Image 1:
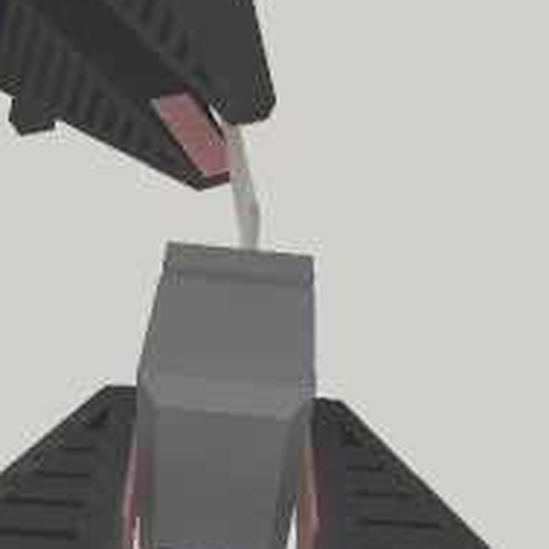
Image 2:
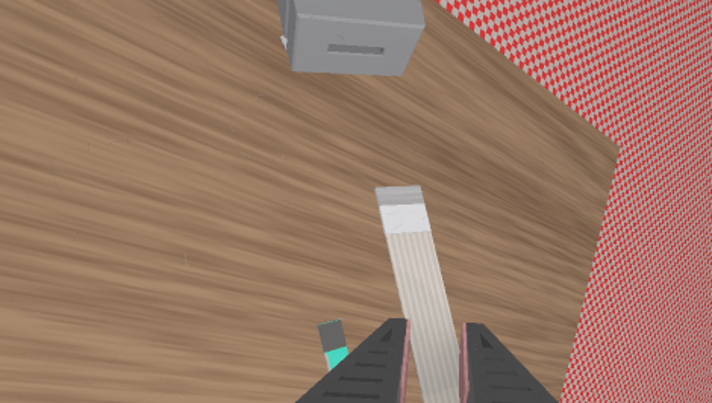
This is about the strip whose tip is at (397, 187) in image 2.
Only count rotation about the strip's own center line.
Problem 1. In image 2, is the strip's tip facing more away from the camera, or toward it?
Away
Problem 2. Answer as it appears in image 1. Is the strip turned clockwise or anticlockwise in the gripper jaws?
Anticlockwise
